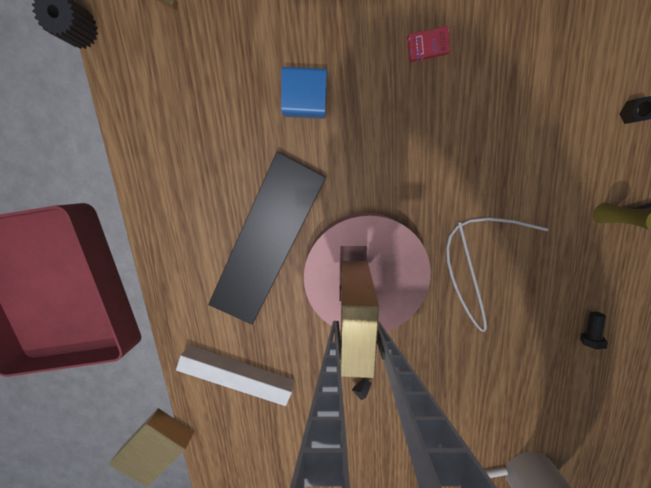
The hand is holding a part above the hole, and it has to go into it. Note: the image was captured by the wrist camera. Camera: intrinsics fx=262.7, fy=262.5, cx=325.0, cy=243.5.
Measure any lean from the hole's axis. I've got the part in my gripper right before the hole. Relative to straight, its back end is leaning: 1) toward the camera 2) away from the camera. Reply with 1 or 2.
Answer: 2

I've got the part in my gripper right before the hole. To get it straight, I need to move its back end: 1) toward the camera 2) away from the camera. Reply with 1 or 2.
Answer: 1

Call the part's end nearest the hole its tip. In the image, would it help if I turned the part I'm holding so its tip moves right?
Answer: No

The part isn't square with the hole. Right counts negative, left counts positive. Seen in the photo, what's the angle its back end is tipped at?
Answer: 4°

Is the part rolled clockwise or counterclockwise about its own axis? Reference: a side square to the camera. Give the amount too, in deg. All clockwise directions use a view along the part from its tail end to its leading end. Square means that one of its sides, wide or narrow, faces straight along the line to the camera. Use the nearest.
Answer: Clockwise, 6°

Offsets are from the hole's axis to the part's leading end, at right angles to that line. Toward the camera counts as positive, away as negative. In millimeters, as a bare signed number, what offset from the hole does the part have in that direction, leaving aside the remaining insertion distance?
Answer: -9.2

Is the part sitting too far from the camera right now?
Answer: Yes

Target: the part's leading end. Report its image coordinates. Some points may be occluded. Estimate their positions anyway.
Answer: (353, 287)

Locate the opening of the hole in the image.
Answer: (352, 274)

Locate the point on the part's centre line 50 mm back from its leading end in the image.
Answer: (356, 318)

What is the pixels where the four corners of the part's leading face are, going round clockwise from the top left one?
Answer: (342, 261), (366, 261), (364, 312), (341, 312)

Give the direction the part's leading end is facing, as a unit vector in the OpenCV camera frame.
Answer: [0.06, -0.29, 0.95]

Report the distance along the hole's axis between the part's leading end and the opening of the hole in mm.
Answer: Unclear at this size: probably 1 to 27 mm. A closer look would help.

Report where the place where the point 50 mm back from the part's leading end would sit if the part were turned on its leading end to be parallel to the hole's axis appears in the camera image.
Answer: (360, 314)

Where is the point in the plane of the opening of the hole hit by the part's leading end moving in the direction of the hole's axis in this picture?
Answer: (352, 283)

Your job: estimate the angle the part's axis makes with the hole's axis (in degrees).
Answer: 5°
